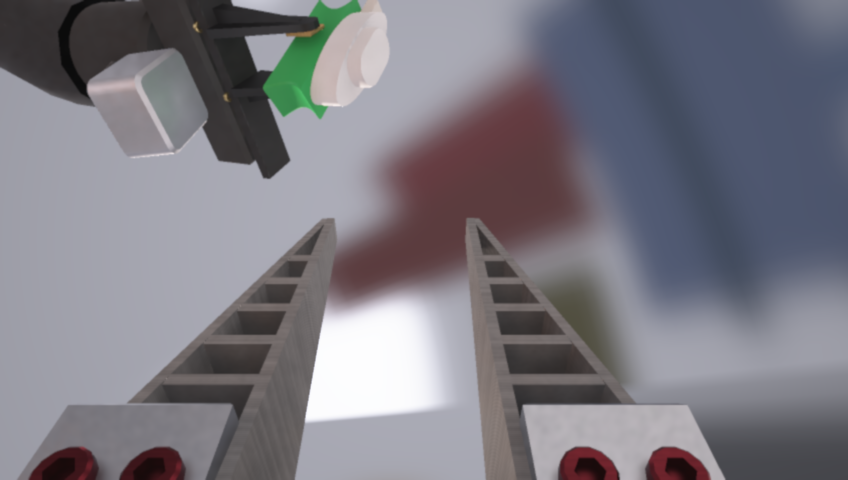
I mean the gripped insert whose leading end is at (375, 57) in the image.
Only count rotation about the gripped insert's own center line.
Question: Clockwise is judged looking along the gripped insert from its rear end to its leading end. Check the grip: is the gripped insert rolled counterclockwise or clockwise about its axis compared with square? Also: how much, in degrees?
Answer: 19.8° clockwise
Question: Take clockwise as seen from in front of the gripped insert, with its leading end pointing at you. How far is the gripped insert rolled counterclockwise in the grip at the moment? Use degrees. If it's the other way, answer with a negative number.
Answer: 19.8
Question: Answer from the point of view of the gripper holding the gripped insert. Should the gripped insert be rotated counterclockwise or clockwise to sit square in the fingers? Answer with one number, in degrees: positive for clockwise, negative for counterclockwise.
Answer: -19.8
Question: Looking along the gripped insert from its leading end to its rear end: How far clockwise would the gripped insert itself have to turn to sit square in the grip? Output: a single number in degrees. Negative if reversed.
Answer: 19.8
